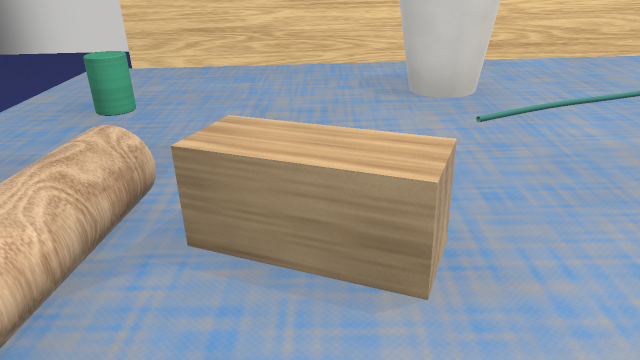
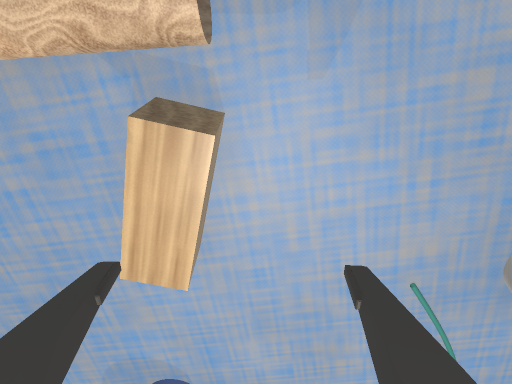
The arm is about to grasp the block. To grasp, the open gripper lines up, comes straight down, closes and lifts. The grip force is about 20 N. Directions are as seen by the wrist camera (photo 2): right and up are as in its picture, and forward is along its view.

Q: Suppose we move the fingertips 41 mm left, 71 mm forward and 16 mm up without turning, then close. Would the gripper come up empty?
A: No.
